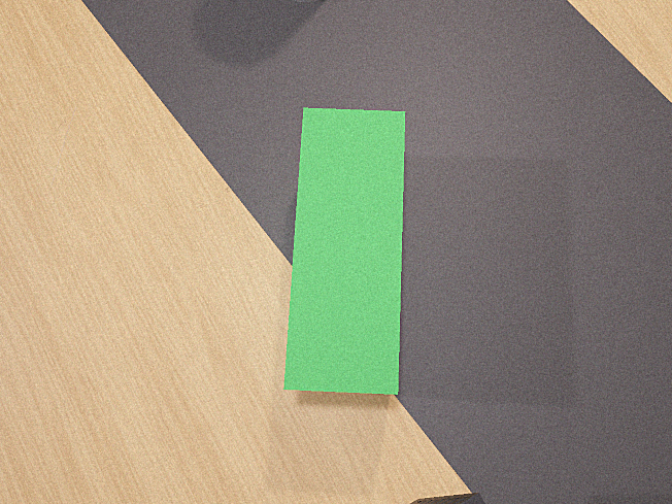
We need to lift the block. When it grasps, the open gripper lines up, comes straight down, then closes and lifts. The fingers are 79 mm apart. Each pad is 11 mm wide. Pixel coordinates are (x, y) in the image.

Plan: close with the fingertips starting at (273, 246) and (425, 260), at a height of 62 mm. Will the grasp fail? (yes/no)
no
